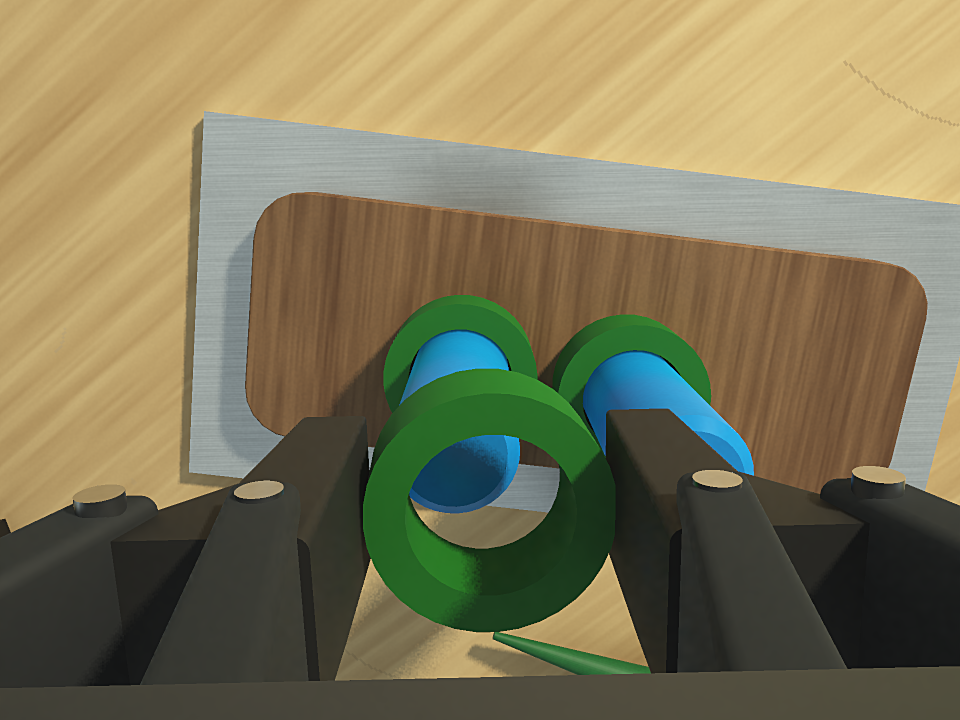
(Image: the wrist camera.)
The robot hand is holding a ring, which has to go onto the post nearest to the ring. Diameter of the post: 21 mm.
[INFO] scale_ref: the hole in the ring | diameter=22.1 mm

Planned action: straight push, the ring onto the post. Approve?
Not yet. Tilt the ring's rear end 3.7° left, pivoting on its leading end. Shift the ring 4.8 mm left. Then slide it straight on.
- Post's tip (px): [453, 455]
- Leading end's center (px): [484, 477]
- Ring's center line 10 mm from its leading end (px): [489, 505]
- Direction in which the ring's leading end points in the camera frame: [-0.06, -0.22, 0.97]
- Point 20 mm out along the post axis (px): [448, 507]
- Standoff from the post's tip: 8.8 mm
